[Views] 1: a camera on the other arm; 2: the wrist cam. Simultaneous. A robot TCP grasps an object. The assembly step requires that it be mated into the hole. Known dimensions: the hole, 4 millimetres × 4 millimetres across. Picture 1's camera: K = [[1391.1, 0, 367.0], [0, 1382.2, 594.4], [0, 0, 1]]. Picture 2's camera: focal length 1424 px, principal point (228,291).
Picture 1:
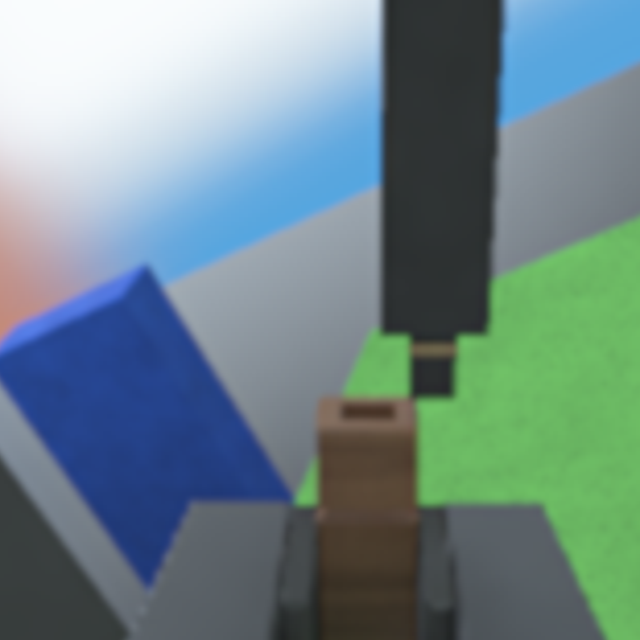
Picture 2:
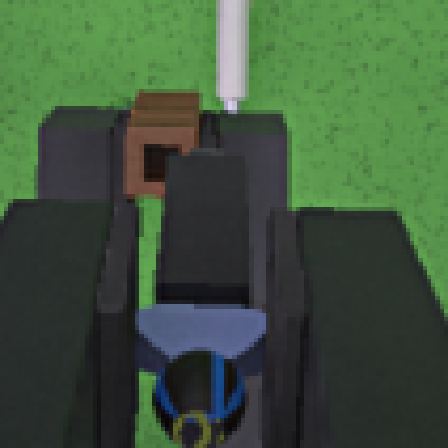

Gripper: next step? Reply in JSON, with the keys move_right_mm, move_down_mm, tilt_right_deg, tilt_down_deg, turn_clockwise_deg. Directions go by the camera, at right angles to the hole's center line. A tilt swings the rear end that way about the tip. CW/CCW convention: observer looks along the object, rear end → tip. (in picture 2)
{"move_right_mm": -4.8, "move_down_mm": 0.2, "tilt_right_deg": 0, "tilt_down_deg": -6, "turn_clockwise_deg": 0}

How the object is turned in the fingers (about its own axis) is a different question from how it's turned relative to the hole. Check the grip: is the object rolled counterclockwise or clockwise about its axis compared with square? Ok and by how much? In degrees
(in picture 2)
Unclear from this view: probably between 7° clockwise and 24° counterclockwise. I'd look again from closer, or from another side.
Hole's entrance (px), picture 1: (367,410)
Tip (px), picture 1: (431,390)
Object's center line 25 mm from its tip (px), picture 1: (440,43)
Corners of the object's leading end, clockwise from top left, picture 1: (407,381), (453,381), (455,400), (408,400)
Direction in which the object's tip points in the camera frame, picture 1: [0.00, 0.85, 0.53]
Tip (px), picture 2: (206,163)
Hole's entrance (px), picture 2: (161,163)
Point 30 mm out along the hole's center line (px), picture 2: (148,239)
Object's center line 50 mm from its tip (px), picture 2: (200,377)
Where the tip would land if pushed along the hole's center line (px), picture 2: (206,160)
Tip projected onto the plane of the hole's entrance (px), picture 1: (430,408)
